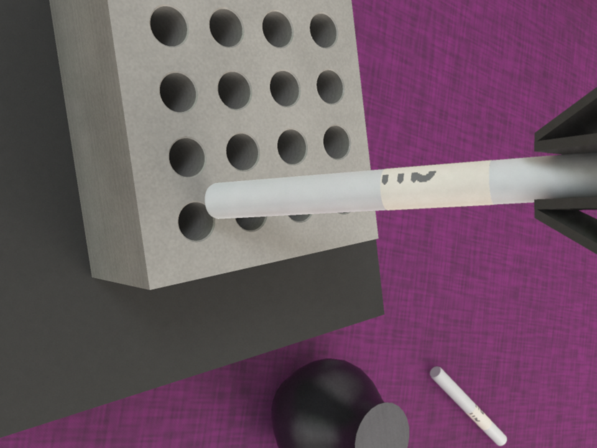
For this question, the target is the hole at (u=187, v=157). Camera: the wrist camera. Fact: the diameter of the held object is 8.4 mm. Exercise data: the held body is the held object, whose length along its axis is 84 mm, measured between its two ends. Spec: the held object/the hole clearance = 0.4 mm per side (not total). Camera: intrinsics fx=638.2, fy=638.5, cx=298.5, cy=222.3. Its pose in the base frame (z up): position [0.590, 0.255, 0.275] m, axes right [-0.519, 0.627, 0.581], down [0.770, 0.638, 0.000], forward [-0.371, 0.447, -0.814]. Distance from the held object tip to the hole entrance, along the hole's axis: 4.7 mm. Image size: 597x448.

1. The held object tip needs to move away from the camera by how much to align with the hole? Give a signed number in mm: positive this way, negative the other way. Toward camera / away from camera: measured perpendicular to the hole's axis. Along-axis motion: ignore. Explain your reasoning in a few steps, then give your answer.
Tip at (214, 201), hole at (187, 157)
Gap along the axis ≈ 4.7 mm
Pushed straight in, it lands at (204, 201)
Its miss has a component of 10.9 px farther from the camera
Scale that way ≈ 3.8 px/mm
Offset = 10.9 / 3.8 = 2.9 mm
Answer: -2.9
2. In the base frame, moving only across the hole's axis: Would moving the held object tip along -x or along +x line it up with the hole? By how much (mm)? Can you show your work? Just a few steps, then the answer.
Move down in the image ≈ -10.9 mm, along [0.67, 0.74, 0.00]
Move farther from the camera ≈ -2.9 mm, along [-0.74, 0.67, 0.00]
x: -10.9 × 0.67 + -2.9 × -0.74 = -5.2 mm
Answer: -x, 5.2 mm
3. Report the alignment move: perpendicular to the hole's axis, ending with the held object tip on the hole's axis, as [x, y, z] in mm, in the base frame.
[-5.1, -10.0, 0.0]
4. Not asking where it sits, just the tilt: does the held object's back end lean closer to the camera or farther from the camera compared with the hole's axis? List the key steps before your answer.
Tip at (214, 201)
50 mm back along its center line: (424, 187)
If it were straight, that would be at (352, 193)
The difference has a component of 94.9 px farther from the camera
At about 3.95 px/mm, that's 94.9 / 3.95 = 24.0 mm
Its back end leans asin(24.0 / 50) = 29° that way, so its tip points closer to the camera
Answer: farther
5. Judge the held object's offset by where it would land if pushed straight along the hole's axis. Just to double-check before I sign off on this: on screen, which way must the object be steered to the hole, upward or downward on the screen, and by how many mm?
Upward, 10.9 mm
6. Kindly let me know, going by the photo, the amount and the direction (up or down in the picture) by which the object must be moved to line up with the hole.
Up, 10.9 mm
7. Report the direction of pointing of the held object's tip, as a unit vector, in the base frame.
[0.34, -0.34, -0.88]
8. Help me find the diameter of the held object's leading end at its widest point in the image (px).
32 px
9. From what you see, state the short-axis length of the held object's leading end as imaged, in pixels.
18 px
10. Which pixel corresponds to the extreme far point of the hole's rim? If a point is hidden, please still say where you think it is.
(205, 155)
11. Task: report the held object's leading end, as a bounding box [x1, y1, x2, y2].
[204, 185, 222, 217]
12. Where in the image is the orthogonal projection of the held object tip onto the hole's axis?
(196, 155)
